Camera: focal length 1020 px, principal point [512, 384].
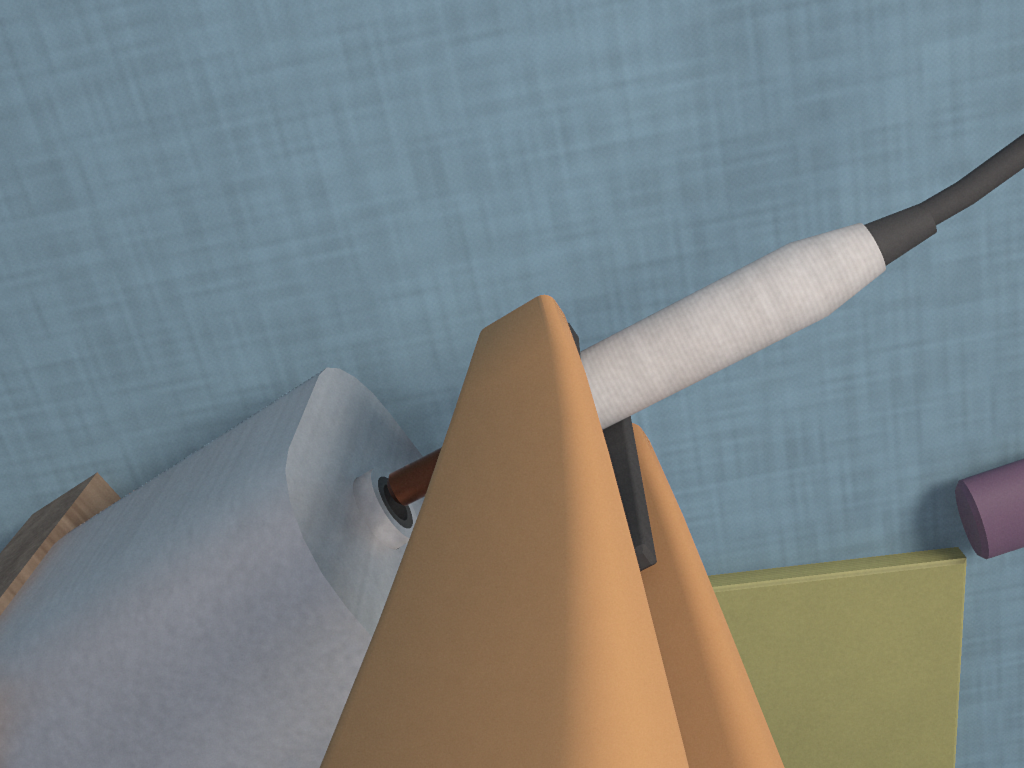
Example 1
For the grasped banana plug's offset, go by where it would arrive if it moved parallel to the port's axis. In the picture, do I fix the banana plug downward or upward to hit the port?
Fix it downward in the picture.
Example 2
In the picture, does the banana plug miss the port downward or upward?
It misses upward in the picture.
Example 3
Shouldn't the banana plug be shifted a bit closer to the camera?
No
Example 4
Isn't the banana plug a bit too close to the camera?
Yes
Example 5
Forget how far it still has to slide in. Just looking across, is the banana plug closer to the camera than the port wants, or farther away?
closer
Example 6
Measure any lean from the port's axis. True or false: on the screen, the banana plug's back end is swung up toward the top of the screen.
False
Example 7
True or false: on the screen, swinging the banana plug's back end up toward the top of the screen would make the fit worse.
False
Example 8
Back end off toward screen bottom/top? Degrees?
Toward screen bottom, 4°
